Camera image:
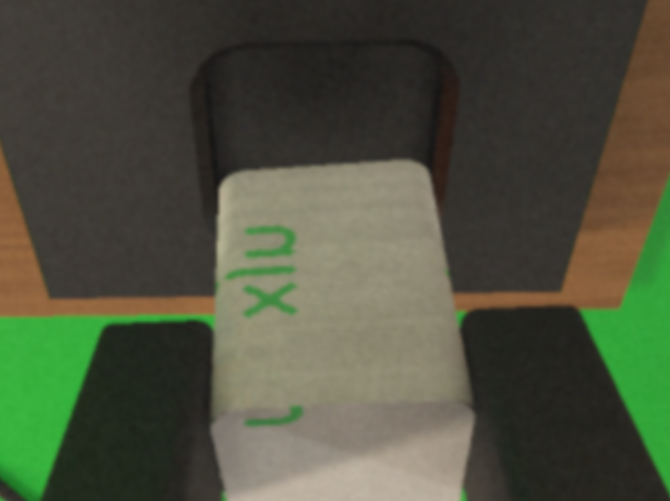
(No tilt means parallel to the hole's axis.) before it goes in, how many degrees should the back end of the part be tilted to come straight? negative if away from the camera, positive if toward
+3°
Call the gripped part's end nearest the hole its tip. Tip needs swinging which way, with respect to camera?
Away from the camera.
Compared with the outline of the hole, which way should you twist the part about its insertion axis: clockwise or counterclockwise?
Twist it clockwise.
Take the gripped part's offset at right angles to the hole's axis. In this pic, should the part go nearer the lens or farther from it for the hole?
Nearer
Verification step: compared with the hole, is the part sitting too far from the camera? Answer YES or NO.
YES
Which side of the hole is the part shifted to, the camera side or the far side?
The far side, 3.5 mm.
